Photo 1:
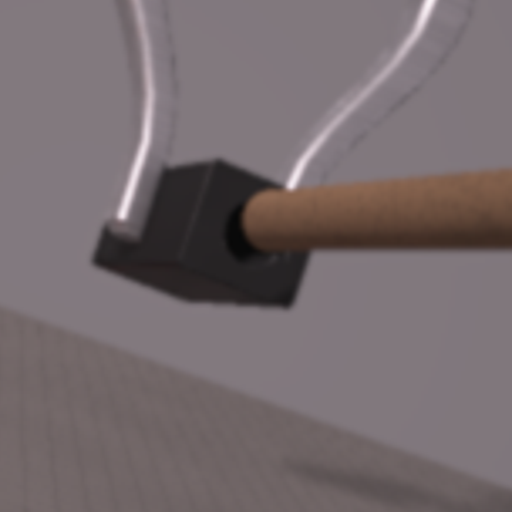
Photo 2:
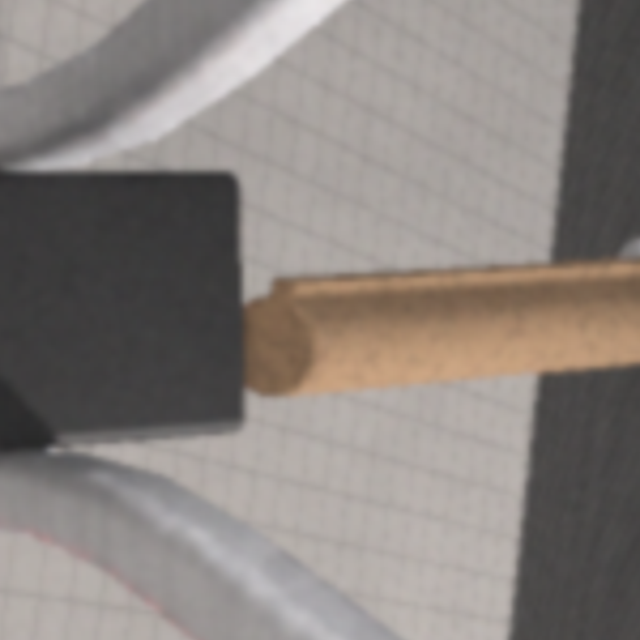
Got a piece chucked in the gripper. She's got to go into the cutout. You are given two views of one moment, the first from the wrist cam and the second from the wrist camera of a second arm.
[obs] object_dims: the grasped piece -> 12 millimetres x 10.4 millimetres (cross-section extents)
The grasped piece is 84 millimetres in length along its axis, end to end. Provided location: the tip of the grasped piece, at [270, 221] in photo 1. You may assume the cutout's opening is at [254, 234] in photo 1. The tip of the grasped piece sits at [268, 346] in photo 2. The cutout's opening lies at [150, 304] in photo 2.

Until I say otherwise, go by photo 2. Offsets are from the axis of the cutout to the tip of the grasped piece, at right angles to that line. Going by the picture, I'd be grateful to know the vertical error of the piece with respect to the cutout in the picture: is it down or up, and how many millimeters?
Down, 4.8 mm
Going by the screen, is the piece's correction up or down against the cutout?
The correction is up on the screen.
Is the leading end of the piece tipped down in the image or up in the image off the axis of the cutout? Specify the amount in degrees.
1 degree down
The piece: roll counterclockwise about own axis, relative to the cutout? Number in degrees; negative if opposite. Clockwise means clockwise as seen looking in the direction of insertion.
15
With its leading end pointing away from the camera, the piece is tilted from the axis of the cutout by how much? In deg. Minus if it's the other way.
0
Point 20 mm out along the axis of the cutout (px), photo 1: [304, 232]
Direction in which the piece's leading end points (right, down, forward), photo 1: [-0.32, 0.01, 0.95]
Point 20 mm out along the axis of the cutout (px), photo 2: [291, 298]
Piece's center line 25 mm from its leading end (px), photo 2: [429, 334]
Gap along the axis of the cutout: 16.1 mm
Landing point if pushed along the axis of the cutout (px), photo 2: [154, 353]
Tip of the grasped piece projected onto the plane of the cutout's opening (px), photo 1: [231, 223]
